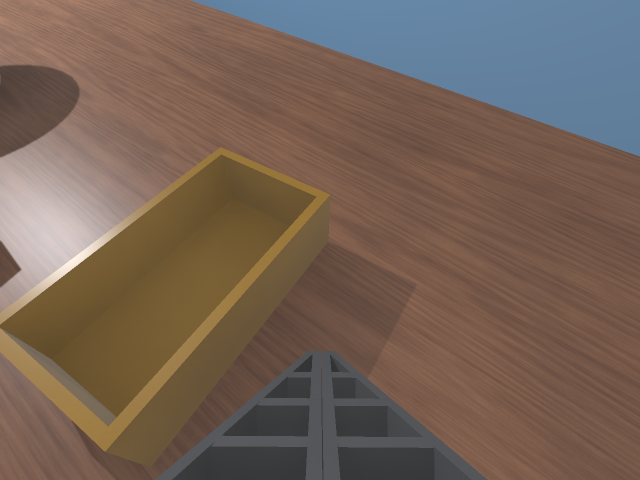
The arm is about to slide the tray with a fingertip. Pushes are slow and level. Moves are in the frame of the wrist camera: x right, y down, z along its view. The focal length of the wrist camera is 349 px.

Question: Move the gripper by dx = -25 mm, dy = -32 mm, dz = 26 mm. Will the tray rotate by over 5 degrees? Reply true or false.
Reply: true

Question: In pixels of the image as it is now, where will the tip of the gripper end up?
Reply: (260, 258)

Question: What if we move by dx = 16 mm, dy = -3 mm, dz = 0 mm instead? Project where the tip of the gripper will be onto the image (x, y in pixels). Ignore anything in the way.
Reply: (369, 347)

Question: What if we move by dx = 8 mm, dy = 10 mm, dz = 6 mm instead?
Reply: (342, 379)

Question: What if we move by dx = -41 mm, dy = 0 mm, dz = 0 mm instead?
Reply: (199, 357)

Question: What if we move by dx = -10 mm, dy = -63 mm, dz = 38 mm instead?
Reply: (299, 188)
